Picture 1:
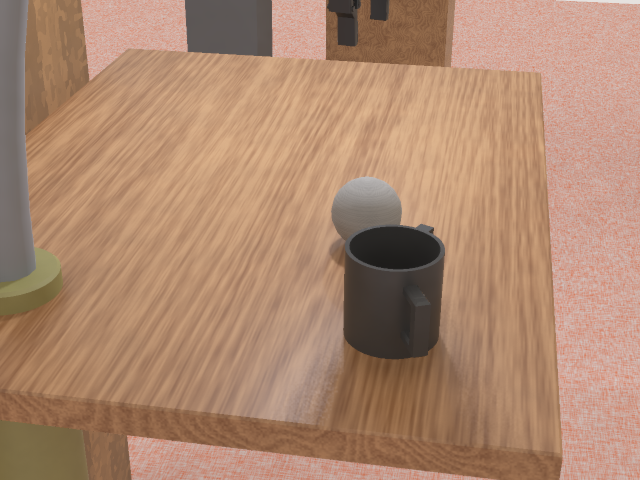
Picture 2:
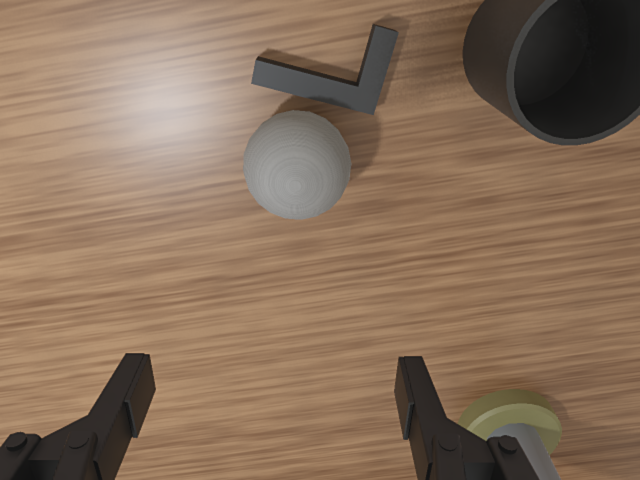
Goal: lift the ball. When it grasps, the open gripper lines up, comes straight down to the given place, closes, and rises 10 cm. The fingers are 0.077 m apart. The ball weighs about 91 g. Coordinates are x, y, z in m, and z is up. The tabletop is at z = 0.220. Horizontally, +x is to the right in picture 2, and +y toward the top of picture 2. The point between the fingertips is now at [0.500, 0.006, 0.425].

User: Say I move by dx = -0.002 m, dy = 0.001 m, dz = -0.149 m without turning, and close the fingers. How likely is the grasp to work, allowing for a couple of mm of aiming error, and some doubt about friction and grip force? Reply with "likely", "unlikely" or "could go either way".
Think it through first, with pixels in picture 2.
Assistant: Open fingertips: [222, 189] and [354, 191]
Their height above the table: 0.055 m
Way in: clear.
The fingers overlap it by 0.011 m from their tips.
They meet a corner or a slope.
That's too steep for friction to hold.
Answer: unlikely
